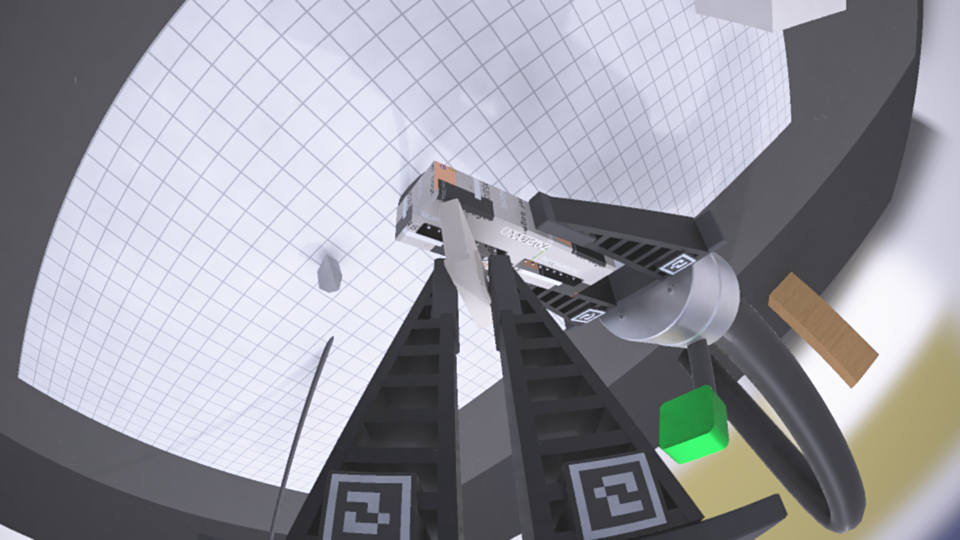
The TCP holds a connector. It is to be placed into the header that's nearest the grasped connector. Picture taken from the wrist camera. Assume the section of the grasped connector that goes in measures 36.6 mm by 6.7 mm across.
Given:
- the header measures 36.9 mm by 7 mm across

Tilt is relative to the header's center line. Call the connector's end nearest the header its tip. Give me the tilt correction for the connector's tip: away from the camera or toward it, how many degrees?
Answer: Toward the camera, 7°
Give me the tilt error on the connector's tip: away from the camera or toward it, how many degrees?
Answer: Away from the camera, 7°
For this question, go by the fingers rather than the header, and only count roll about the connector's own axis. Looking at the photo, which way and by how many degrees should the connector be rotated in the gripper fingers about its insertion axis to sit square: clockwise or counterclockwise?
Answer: clockwise, 14°
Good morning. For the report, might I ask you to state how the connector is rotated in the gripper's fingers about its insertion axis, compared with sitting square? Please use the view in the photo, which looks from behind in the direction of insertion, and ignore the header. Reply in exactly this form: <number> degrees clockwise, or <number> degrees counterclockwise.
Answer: 14 degrees counterclockwise
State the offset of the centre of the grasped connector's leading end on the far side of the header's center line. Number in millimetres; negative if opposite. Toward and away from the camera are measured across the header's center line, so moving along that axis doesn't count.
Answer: -6.4
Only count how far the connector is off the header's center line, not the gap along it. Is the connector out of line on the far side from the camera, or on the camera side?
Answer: On the camera side, 6.4 mm.
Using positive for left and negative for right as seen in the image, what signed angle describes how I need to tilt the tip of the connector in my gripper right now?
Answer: -5°
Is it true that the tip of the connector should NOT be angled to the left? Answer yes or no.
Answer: yes
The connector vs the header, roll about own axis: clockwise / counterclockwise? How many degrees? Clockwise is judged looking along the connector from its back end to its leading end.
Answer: 42° clockwise
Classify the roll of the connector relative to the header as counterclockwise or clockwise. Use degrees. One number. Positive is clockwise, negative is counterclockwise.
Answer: 42
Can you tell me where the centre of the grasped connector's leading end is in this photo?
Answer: (462,237)
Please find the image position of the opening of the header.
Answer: (463,242)
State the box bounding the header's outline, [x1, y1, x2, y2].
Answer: [414, 222, 508, 260]
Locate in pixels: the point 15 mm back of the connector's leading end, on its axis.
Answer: (469,270)
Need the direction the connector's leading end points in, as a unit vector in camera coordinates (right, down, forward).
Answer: [-0.16, -0.77, 0.62]
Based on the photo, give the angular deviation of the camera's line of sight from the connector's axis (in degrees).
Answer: 47
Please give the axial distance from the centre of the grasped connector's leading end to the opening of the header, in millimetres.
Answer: 2.1
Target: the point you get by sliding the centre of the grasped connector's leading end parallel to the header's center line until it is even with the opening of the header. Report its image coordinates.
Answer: (462,232)
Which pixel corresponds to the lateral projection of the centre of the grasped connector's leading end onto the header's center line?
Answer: (464,247)
